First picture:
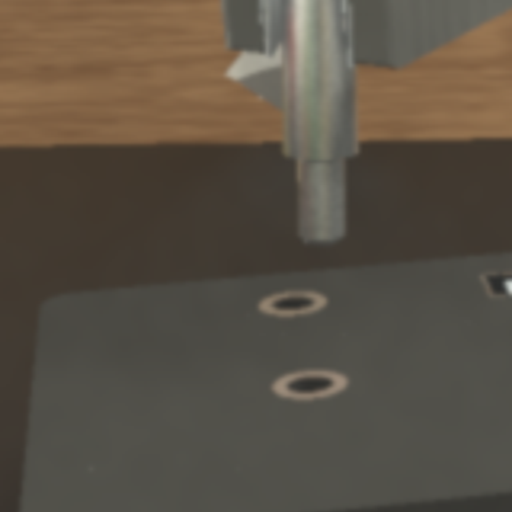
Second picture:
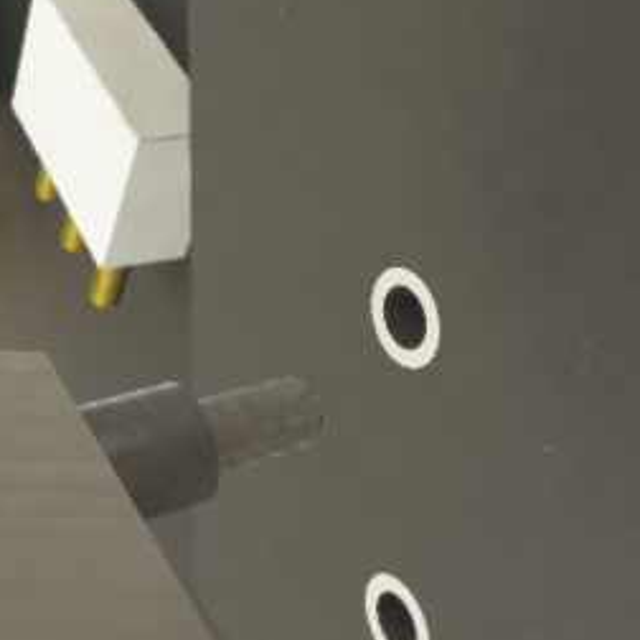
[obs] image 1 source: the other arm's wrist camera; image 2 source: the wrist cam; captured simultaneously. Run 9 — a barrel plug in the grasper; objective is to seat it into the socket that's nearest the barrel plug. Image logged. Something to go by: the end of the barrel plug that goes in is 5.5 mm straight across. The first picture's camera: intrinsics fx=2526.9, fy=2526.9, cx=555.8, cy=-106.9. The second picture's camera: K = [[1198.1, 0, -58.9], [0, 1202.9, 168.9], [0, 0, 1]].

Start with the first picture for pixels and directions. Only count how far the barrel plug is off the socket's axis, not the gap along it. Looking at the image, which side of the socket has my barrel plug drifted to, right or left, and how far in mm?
Right, 2.4 mm

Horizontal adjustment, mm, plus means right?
-2.4 mm

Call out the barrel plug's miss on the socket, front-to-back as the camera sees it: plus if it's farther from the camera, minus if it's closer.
+7.8 mm

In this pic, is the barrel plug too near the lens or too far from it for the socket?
Too far

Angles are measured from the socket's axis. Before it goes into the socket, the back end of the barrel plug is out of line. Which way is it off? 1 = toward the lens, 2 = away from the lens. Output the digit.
2

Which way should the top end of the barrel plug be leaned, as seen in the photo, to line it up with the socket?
Left

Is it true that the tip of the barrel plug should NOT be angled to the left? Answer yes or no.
yes
